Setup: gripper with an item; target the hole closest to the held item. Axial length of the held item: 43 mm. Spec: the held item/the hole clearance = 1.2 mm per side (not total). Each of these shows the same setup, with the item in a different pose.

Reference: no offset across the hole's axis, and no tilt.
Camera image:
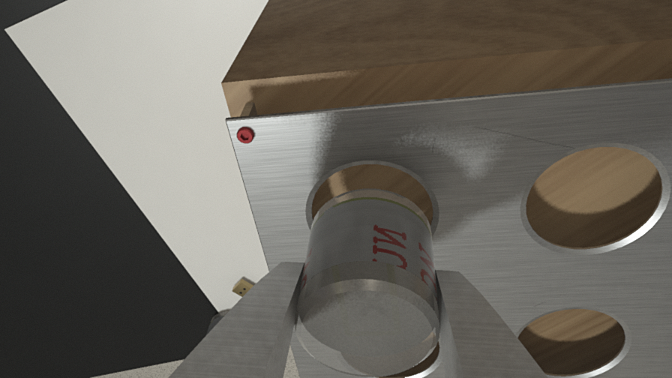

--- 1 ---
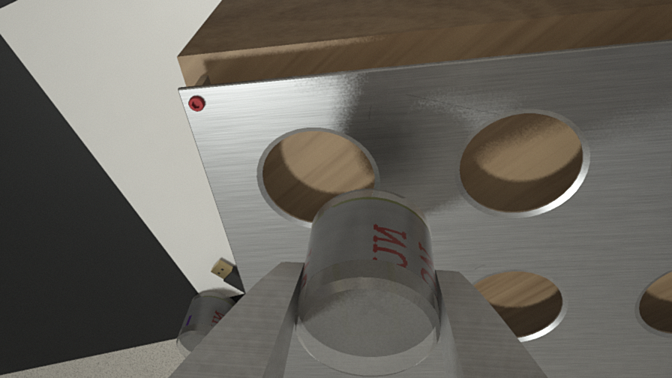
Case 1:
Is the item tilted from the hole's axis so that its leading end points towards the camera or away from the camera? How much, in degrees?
1° away
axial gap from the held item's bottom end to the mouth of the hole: 26 mm

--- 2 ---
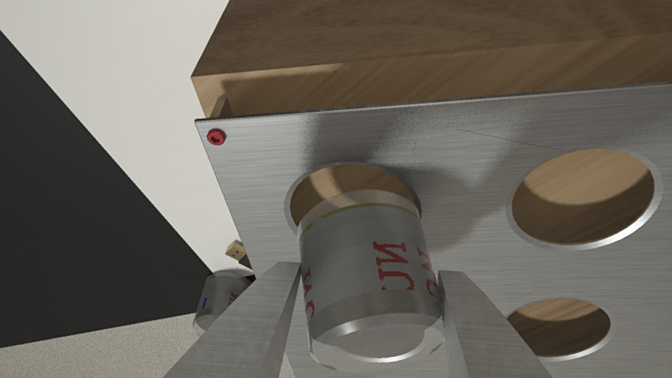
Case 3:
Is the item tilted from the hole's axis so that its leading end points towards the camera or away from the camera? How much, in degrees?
10° towards
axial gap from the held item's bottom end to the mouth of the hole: 5 mm

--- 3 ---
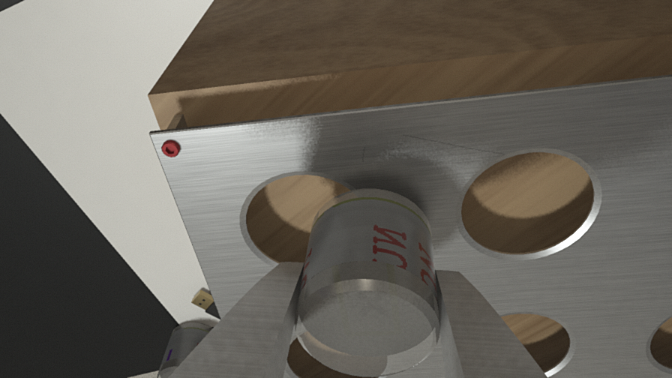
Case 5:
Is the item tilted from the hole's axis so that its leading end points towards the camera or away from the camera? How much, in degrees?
0°
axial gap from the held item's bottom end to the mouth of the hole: 3 mm

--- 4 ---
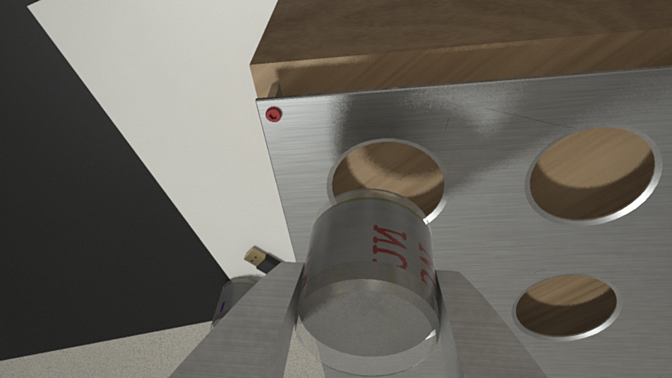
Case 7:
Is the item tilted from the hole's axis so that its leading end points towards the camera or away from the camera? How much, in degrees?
3° away
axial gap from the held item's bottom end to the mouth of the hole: 28 mm
